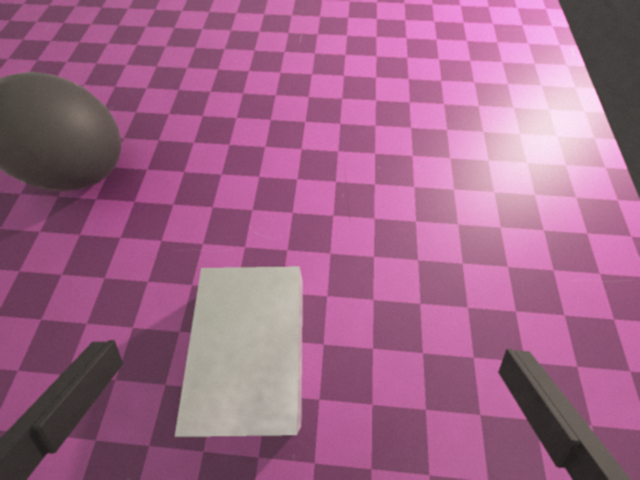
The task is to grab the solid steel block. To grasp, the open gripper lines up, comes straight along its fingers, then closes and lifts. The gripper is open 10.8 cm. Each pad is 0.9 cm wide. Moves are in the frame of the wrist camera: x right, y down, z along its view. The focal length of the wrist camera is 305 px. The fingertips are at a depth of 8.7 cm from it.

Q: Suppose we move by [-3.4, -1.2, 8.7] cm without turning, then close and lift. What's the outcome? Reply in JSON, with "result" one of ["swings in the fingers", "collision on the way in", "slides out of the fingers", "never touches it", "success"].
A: {"result": "swings in the fingers"}
